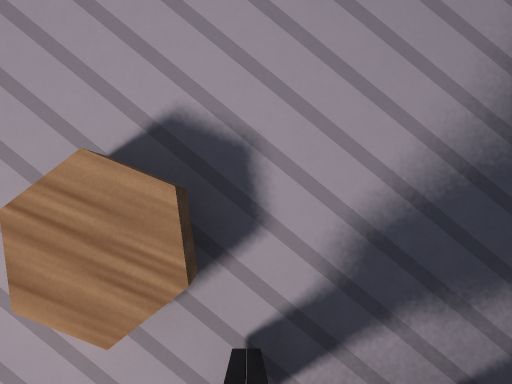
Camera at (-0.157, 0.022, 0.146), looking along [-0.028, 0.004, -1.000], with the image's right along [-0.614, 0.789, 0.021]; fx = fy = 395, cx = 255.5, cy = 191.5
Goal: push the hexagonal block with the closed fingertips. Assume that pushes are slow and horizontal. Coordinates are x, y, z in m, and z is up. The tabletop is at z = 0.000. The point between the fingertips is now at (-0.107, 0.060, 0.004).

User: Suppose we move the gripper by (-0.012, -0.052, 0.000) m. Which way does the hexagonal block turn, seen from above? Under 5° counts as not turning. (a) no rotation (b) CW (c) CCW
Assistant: c

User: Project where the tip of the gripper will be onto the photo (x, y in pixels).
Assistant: (151, 259)
